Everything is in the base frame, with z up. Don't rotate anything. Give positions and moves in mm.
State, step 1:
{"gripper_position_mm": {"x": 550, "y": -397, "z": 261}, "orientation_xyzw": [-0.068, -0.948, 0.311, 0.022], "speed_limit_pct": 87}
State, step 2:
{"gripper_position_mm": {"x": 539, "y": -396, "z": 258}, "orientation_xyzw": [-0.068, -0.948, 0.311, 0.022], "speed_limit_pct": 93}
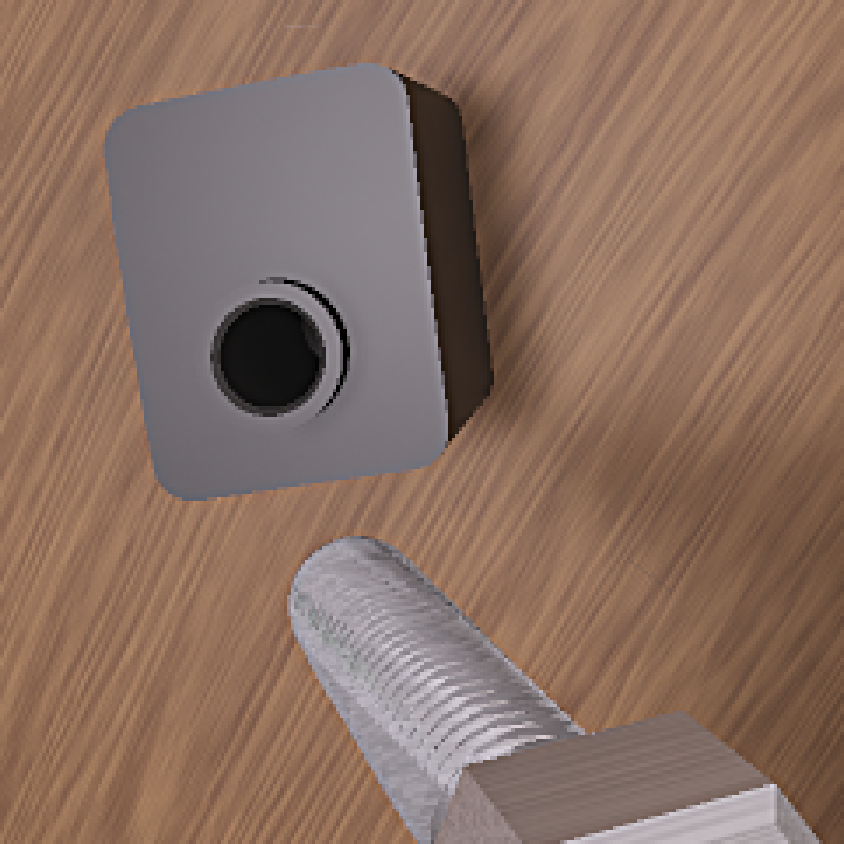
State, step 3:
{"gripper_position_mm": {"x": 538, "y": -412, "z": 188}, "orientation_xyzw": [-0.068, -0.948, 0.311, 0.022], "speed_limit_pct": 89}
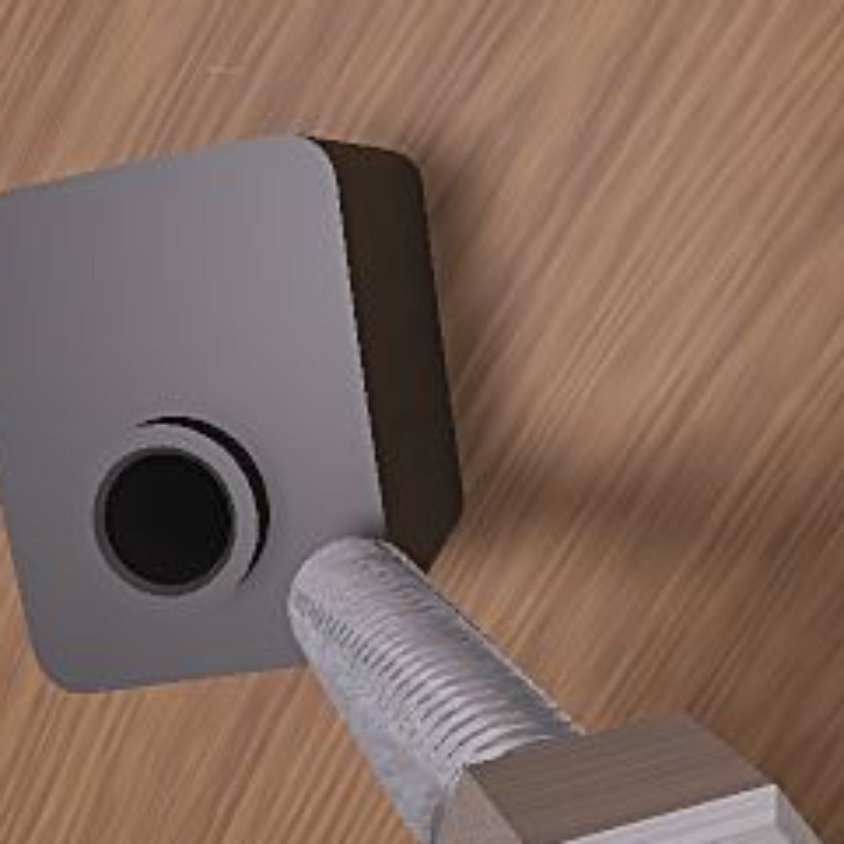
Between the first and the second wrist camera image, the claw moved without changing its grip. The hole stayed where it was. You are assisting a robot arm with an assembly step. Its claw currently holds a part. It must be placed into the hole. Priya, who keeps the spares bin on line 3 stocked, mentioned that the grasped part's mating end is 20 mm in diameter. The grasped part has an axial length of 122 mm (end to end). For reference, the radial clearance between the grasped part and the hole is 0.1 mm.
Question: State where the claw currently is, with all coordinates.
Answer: {"x": 538, "y": -412, "z": 188}

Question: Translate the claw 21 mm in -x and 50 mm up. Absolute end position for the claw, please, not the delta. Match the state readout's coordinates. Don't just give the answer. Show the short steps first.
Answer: Now at {"x": 538, "y": -412, "z": 188}
Move by {"x": -21, "y": 0, "z": 50}
x: 538 - 21 = 517
y: -412 + 0 = -412
z: 188 + 50 = 238
So: {"x": 517, "y": -412, "z": 238}

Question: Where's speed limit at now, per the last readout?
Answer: 89%

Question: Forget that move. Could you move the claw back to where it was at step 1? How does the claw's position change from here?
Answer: {"x": 12, "y": 15, "z": 73}
